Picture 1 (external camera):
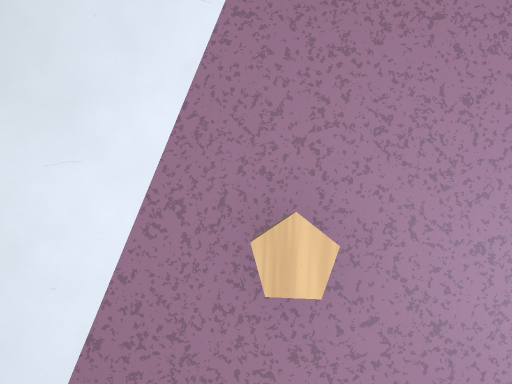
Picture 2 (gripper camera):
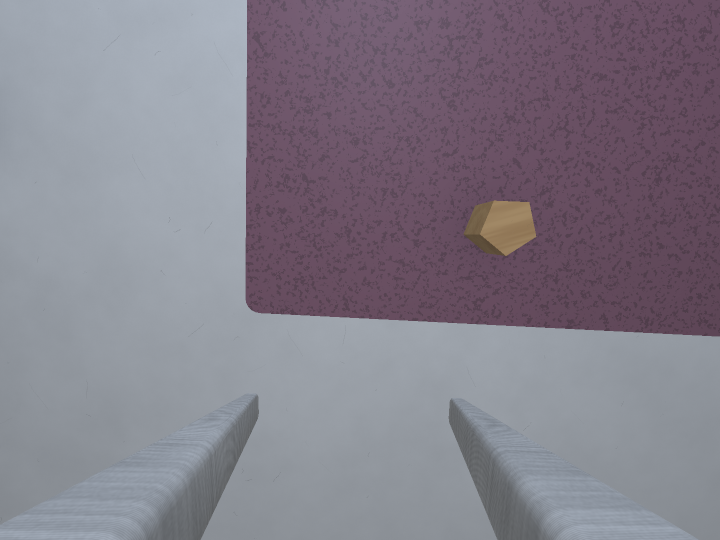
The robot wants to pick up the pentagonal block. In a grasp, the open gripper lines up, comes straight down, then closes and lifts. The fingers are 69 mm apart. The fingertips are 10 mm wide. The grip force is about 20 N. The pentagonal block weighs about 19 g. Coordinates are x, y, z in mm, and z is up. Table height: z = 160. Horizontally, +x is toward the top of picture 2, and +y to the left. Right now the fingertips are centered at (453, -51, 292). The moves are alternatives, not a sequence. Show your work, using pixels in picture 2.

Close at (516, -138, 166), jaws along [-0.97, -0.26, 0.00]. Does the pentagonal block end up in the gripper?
Open fingertips: (459, 190) and (477, 277)
Their height above the table: 6 mm
Way in: clear.
The fingers overlap it by 25 mm from their tips.
They meet a corner or a slope.
That's too steep for friction to hold.
Answer: No.

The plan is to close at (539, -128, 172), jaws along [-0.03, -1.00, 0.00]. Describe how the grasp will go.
Open fingertips: (413, 201) and (505, 204)
Their height above the table: 12 mm
Way in: a finger hits the pentagonal block at (522, 207).
Answer: A finger hits the pentagonal block on the way in.
